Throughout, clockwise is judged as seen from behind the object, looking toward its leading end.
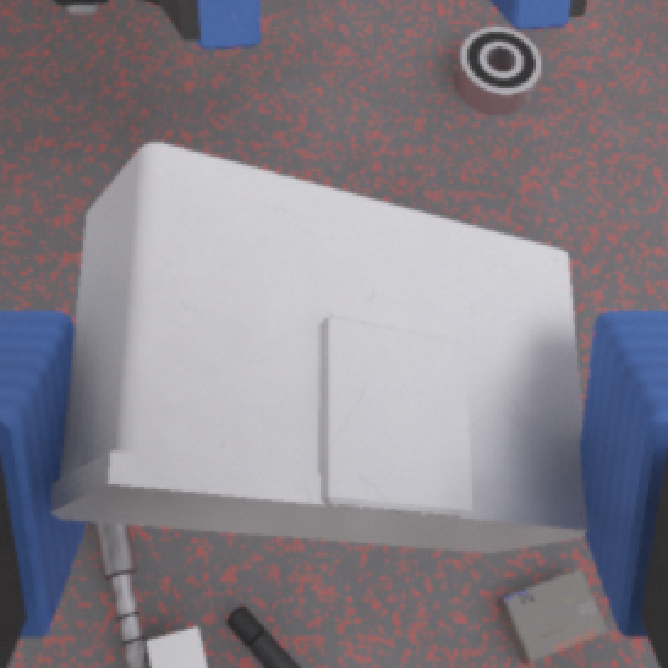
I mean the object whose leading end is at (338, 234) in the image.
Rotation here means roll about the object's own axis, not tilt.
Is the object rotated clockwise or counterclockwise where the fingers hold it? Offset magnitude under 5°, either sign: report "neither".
Clockwise
